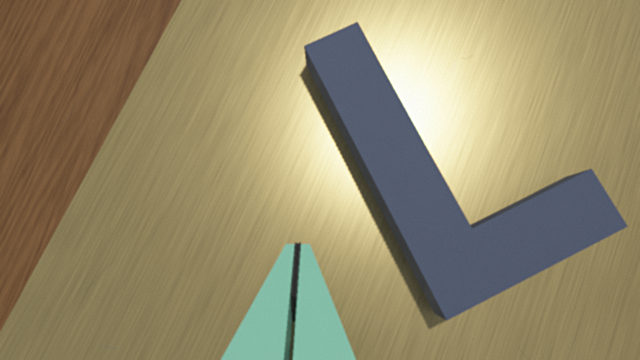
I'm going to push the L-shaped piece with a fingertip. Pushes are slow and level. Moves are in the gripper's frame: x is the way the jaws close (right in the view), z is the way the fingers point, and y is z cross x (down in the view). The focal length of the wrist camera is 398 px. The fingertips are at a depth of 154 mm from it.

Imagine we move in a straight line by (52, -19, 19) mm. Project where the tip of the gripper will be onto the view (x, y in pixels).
(430, 185)

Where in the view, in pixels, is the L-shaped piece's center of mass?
(438, 184)

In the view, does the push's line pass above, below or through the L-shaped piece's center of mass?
Through it

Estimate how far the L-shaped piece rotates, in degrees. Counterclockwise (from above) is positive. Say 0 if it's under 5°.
0

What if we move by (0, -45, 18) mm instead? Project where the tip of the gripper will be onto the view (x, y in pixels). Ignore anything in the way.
(296, 129)
